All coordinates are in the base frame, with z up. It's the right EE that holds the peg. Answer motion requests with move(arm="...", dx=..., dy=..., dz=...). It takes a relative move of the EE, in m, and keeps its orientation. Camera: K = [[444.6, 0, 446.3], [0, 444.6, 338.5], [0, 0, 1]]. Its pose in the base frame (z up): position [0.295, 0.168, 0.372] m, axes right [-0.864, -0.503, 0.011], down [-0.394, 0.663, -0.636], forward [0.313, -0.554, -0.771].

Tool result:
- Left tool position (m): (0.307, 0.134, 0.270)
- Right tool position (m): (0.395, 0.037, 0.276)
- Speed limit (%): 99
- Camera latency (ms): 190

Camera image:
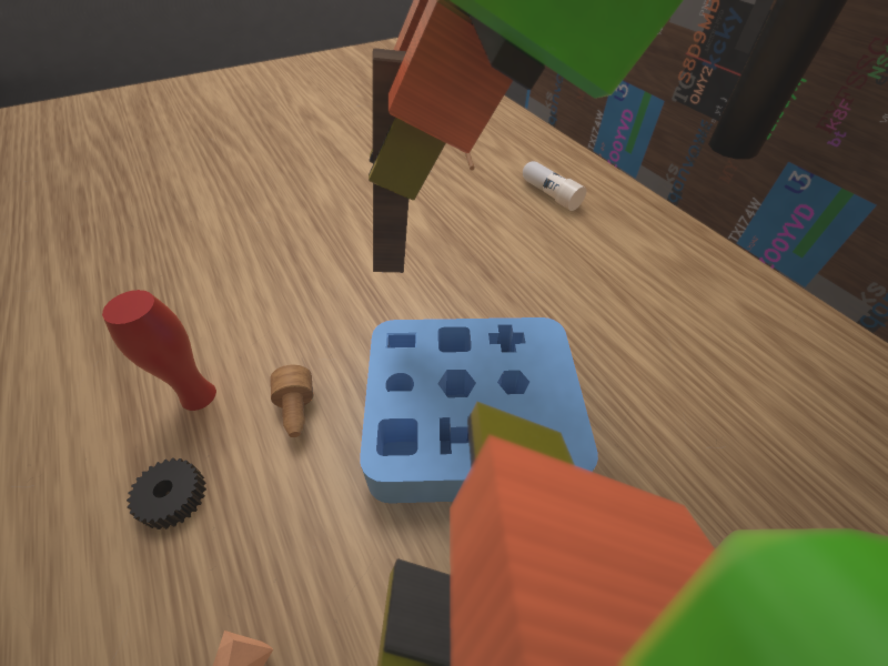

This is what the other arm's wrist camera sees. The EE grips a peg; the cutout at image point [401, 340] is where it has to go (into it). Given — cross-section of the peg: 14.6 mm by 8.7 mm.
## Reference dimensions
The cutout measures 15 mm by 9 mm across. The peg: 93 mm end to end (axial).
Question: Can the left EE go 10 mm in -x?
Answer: move(arm="left", dx=-0.010, dy=0.000, dz=0.000)
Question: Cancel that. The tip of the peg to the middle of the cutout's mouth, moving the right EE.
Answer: move(arm="right", dx=-0.009, dy=0.007, dz=-0.043)
